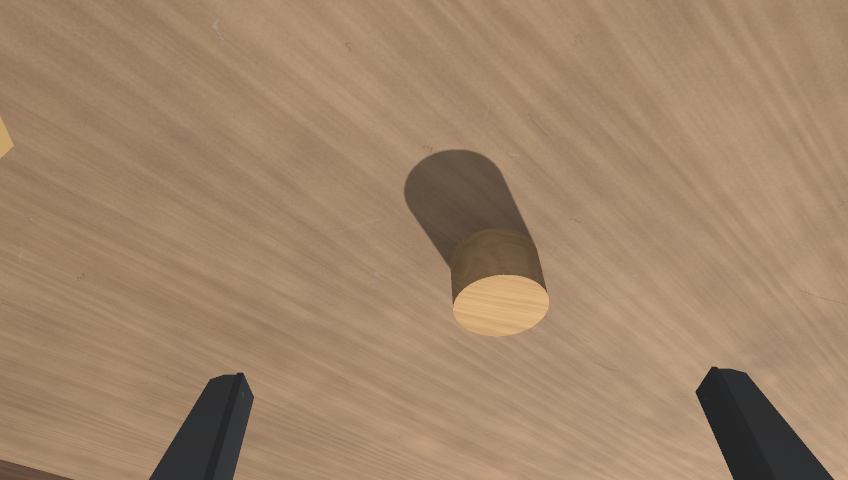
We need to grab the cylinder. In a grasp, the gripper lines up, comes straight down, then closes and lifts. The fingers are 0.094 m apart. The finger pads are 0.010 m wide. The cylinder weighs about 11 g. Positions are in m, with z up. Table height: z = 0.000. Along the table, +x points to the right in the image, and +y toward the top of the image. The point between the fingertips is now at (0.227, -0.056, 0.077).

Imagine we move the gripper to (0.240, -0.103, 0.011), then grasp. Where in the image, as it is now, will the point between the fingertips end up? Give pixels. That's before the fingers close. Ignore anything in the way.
(486, 291)

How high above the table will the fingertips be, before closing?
0.011 m

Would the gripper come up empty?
No

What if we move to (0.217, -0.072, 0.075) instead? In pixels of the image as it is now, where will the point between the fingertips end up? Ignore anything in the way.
(424, 410)

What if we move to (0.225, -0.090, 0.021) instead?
(447, 287)

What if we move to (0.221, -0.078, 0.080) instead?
(444, 444)

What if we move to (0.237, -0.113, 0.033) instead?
(483, 359)

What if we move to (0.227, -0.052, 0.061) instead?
(470, 306)

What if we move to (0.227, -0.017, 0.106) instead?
(519, 418)

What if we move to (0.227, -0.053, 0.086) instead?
(480, 413)
